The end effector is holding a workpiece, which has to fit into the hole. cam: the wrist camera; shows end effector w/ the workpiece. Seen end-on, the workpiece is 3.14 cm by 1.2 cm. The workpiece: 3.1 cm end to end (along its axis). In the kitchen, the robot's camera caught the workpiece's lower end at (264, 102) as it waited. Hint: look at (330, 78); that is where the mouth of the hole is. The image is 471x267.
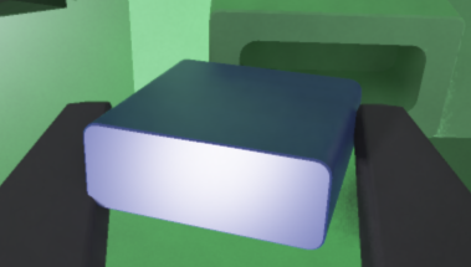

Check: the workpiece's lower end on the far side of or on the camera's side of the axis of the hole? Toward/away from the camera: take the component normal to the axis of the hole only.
Camera's side
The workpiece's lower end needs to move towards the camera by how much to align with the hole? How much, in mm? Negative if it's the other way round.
-4
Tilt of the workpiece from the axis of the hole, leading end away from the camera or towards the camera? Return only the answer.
Away
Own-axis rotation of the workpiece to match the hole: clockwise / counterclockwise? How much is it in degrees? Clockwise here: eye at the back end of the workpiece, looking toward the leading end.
Clockwise, 1°
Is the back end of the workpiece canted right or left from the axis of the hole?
Left
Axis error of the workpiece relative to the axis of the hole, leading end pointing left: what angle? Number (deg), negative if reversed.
-15
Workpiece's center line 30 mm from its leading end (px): (201, 182)
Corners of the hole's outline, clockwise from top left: (240, 40), (429, 45), (414, 114), (237, 109)
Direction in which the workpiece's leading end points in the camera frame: [0.31, -0.34, 0.89]
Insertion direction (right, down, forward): [0.01, -0.52, 0.85]
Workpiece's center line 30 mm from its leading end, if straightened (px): (273, 224)
